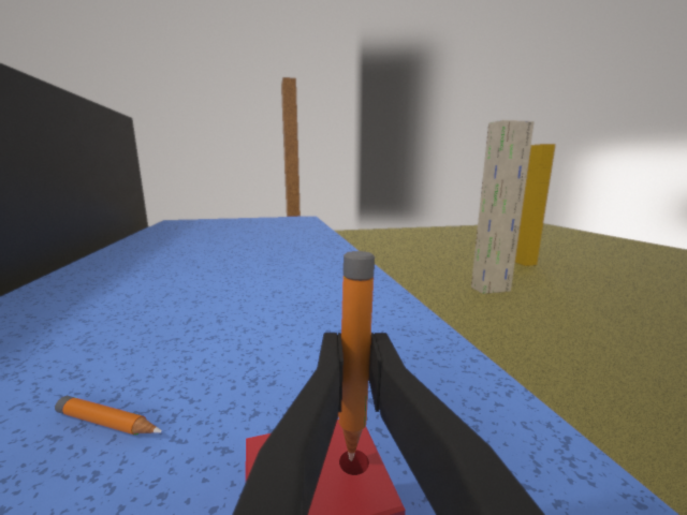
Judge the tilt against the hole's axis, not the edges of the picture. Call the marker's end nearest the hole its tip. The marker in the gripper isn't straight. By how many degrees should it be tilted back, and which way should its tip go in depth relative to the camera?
2°, tip away from the camera
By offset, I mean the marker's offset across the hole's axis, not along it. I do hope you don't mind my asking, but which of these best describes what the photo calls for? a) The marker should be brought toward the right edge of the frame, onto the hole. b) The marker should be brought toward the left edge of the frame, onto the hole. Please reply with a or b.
a
